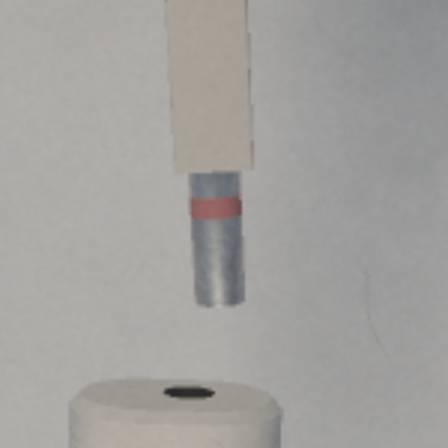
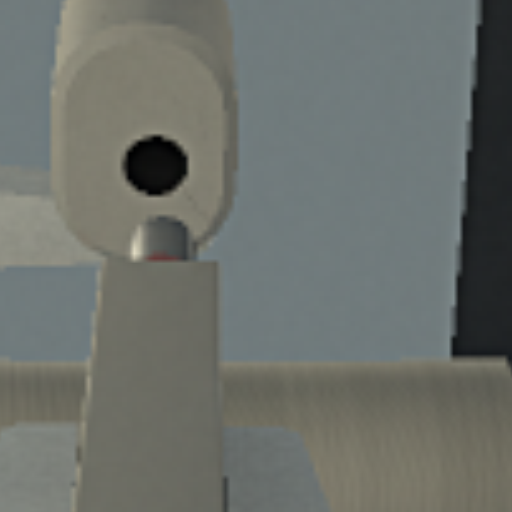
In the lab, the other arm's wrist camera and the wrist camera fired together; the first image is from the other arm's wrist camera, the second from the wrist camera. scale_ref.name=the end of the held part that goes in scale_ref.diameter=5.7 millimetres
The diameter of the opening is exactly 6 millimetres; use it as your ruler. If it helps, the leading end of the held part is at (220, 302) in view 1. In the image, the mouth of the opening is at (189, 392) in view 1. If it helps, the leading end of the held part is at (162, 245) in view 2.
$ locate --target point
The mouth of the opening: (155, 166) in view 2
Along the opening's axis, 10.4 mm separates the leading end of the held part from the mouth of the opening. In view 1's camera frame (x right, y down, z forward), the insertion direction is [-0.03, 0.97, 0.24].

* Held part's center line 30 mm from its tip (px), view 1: (206, 28)
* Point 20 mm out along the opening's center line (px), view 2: (154, 259)
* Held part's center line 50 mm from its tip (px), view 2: (150, 494)
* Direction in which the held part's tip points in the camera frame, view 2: [0.03, -0.34, 0.94]
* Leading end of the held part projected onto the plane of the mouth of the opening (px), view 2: (162, 197)
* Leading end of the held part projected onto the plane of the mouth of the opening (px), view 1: (216, 391)

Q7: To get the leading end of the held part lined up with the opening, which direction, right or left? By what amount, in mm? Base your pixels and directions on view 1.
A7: Left, 3.2 mm

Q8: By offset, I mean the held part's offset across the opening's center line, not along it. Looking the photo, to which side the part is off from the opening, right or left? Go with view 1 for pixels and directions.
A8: Right

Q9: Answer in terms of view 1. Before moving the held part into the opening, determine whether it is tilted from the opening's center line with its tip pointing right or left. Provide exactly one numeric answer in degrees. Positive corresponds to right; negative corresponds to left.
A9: +5

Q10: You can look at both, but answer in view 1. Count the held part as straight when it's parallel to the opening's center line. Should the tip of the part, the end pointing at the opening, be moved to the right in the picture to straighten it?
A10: No

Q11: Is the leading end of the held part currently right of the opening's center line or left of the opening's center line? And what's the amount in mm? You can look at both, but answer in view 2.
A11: Right, 0.7 mm

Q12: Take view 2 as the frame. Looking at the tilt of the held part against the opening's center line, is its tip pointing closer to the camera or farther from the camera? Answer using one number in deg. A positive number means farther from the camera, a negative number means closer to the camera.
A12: +5

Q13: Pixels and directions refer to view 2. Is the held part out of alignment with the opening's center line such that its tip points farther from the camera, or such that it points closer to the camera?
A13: Farther
